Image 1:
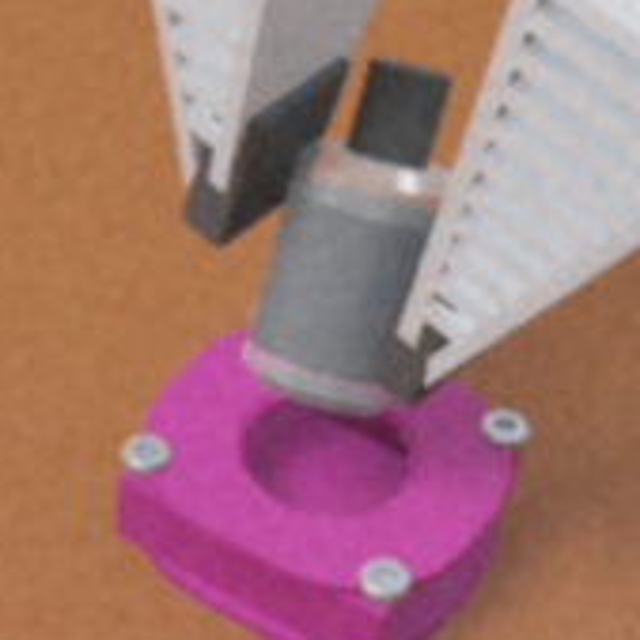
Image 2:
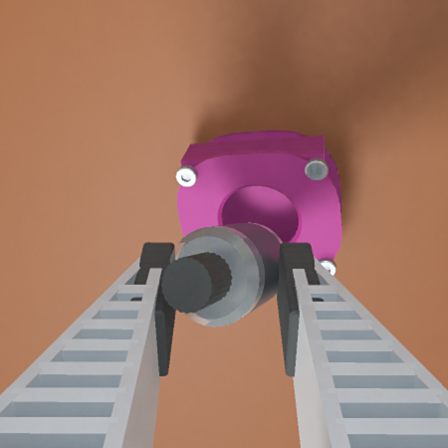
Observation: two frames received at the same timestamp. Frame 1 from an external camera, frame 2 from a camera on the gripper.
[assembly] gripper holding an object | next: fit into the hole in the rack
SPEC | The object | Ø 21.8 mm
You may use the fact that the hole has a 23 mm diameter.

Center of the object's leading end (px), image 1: x=318, y=391
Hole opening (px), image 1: x=326, y=448
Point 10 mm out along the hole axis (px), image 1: x=335, y=398
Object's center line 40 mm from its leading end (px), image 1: x=403, y=98
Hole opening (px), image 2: x=259, y=221
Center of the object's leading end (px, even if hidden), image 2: x=251, y=262
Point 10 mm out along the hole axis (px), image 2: x=254, y=241
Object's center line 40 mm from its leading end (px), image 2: x=194, y=282
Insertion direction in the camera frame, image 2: [0.18, -0.44, 0.88]
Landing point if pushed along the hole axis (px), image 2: x=258, y=232
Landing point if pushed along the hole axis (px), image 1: x=307, y=463

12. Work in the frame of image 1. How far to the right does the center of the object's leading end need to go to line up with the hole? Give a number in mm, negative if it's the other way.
2.3

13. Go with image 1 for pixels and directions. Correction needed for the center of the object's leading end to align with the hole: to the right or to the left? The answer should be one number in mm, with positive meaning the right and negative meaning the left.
2.3

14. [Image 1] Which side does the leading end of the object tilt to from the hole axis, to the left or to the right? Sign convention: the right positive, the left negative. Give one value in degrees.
-6.7

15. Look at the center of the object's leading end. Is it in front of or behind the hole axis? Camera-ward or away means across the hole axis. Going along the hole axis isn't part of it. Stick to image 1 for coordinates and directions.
In front

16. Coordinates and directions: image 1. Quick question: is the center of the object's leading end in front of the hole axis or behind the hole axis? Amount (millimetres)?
In front, 3.3 mm

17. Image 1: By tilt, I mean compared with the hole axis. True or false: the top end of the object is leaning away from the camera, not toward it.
True
